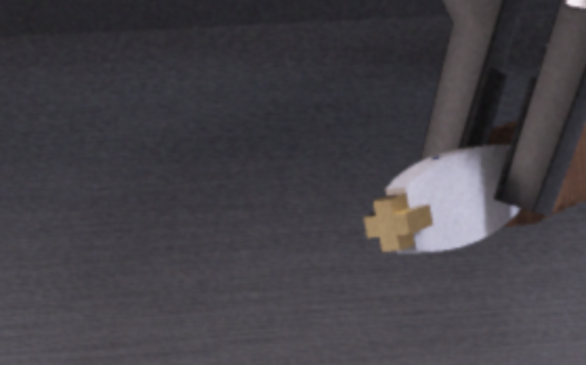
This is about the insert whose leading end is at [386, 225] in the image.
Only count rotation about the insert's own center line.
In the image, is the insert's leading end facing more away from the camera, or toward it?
Toward

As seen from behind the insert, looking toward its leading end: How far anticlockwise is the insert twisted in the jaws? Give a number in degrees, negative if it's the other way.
-20
